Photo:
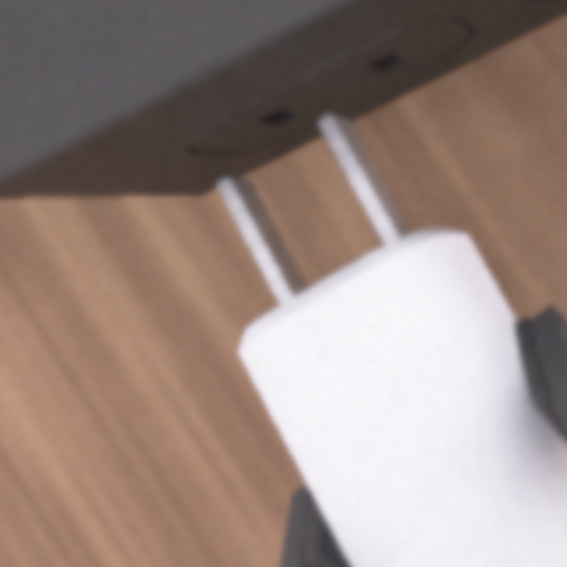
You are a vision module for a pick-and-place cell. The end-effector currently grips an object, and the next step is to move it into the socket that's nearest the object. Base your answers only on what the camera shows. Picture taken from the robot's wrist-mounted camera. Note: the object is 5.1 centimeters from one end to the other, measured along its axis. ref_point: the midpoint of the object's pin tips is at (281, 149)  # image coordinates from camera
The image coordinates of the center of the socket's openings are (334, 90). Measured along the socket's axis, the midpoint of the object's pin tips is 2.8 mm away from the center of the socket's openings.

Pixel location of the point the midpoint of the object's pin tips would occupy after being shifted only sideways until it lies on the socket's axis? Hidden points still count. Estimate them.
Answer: (345, 114)
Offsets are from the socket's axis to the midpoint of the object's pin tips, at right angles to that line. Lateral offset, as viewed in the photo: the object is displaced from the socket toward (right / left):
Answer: Left
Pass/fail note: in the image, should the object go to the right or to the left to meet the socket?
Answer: To the right
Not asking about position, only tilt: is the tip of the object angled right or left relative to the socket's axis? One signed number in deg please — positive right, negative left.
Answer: -5
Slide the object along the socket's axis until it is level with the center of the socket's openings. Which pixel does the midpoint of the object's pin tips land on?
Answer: (271, 125)
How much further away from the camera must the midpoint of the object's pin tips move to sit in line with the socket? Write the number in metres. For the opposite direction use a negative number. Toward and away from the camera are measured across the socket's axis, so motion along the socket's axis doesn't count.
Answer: -0.0033
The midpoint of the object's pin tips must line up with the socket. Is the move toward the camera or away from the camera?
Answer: toward
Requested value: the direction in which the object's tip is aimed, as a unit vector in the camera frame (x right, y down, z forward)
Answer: [-0.48, -0.87, 0.12]
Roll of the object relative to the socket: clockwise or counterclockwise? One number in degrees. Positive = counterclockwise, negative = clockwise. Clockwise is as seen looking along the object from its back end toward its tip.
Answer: 0
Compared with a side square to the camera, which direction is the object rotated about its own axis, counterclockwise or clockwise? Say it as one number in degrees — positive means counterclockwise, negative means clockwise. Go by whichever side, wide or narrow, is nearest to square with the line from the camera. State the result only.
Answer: 16
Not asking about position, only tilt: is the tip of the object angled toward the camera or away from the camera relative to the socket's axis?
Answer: away
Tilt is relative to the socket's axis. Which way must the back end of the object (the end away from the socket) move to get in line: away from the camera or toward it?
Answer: Away from the camera
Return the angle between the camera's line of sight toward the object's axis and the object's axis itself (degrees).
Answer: 77°
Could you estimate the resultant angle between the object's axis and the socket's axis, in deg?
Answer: 6°
